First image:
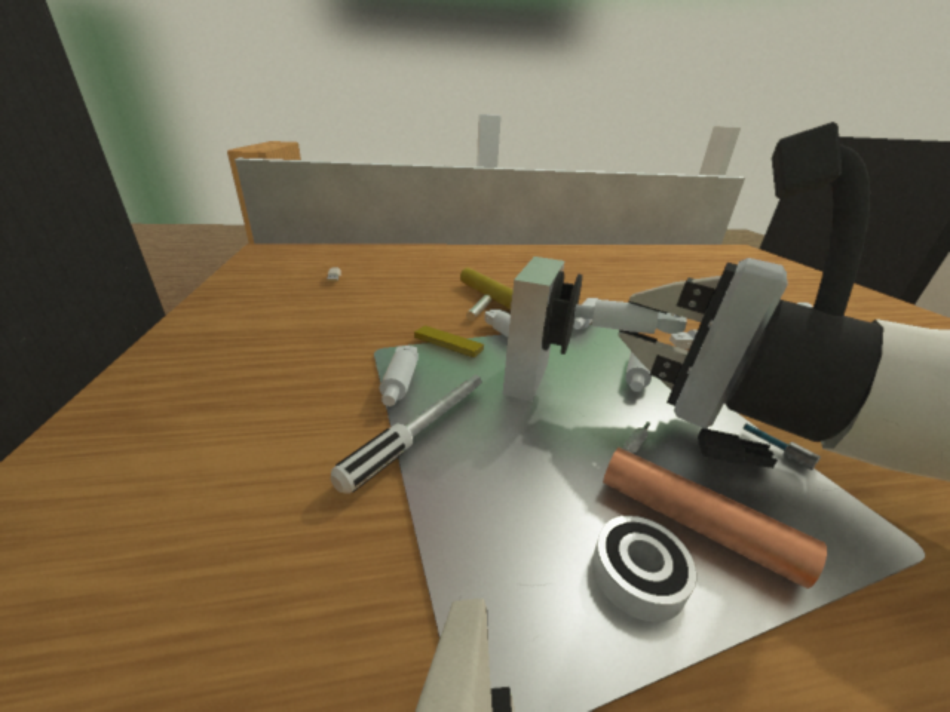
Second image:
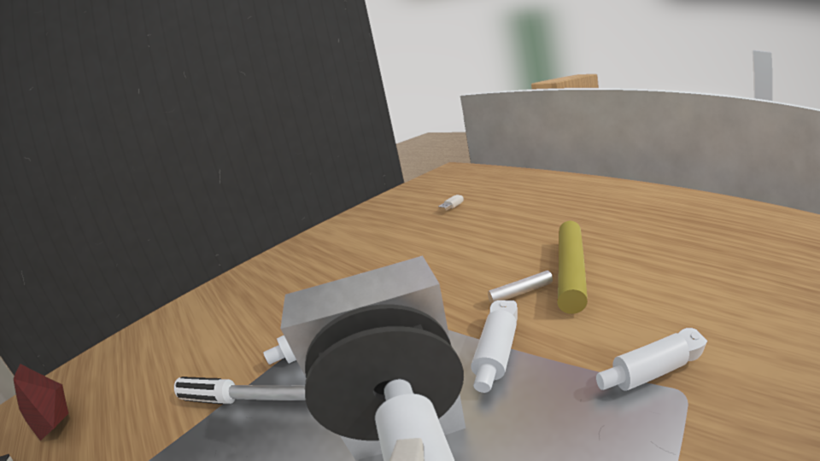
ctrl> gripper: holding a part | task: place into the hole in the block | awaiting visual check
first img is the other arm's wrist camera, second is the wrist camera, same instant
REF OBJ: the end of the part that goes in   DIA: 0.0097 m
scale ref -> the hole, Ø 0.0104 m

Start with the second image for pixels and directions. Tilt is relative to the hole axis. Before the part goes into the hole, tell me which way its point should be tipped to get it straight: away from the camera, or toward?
Toward
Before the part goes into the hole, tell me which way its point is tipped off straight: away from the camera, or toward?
Away
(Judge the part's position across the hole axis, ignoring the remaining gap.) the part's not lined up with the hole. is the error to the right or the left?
to the right
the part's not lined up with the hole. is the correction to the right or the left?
to the left
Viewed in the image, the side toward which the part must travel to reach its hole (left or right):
Left
